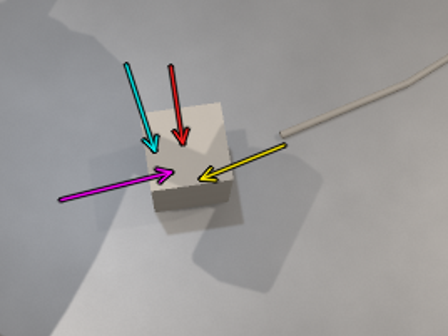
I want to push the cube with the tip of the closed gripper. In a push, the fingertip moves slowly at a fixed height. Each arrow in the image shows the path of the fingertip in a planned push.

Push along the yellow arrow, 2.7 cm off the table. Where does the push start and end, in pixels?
From (284, 145) to (201, 179)

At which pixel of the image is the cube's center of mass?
(186, 159)

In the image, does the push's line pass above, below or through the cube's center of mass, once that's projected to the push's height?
Below it

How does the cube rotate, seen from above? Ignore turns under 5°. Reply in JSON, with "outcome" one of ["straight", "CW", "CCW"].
{"outcome": "CW"}
